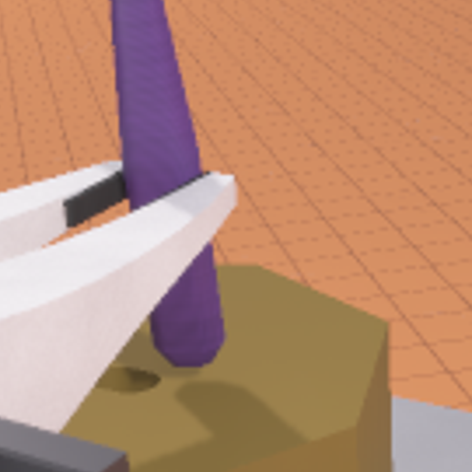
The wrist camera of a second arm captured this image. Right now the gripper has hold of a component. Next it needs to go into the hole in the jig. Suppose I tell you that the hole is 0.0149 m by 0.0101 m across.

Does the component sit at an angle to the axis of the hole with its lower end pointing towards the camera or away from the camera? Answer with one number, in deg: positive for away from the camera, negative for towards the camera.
5

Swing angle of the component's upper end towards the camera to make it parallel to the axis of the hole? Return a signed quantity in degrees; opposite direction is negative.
-5

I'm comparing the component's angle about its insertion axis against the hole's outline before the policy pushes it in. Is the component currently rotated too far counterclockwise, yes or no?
Yes.

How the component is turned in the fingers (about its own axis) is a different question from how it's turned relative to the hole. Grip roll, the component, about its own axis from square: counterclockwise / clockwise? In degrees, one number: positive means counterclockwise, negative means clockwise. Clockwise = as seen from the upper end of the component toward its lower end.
25
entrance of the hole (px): (123, 379)
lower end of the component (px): (192, 360)
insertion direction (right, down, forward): [0.09, 0.91, 0.41]
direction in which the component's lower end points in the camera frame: [0.14, 0.86, 0.49]
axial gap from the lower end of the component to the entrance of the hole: 3.9 mm
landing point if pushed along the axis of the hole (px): (194, 379)
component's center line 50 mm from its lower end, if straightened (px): (168, 90)
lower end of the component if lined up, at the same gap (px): (121, 360)
